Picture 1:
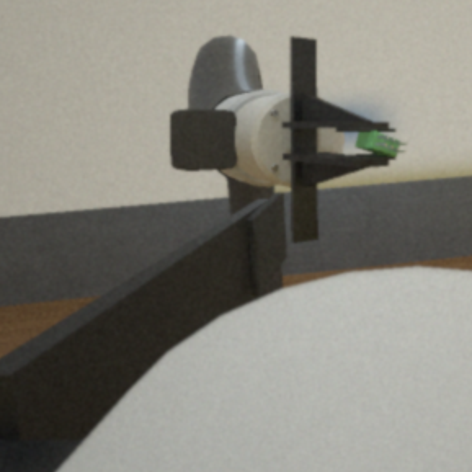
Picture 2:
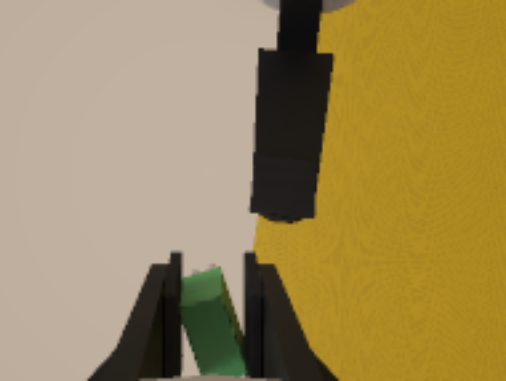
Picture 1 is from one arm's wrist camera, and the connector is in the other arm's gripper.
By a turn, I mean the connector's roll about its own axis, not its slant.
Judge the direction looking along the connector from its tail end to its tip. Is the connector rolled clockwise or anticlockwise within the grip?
anticlockwise
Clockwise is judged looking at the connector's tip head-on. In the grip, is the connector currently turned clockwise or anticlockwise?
clockwise
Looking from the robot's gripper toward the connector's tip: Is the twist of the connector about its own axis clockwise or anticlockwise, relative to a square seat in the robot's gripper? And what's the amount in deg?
18° anticlockwise
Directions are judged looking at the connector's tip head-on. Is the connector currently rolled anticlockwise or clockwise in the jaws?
clockwise
